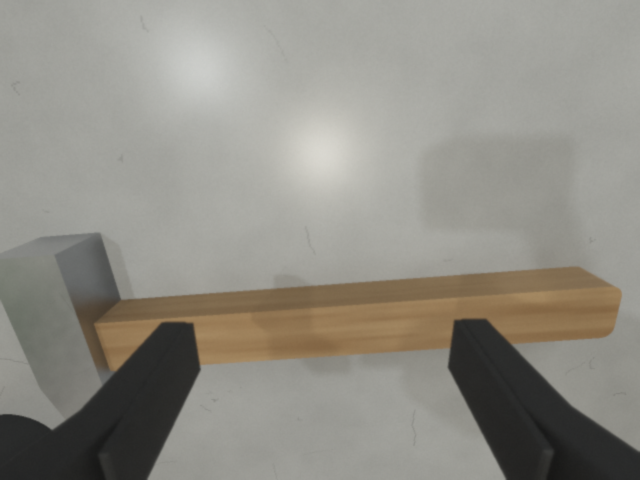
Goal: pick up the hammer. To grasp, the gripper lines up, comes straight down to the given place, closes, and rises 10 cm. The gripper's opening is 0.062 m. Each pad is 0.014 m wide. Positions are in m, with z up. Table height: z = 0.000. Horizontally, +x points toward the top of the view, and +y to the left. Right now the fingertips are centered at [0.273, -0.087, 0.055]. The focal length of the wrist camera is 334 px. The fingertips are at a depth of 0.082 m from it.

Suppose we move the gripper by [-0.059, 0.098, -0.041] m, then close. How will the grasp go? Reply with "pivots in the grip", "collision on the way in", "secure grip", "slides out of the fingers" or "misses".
secure grip

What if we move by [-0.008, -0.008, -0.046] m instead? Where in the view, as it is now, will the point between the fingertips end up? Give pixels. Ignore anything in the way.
[344, 286]

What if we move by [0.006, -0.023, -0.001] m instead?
[417, 321]
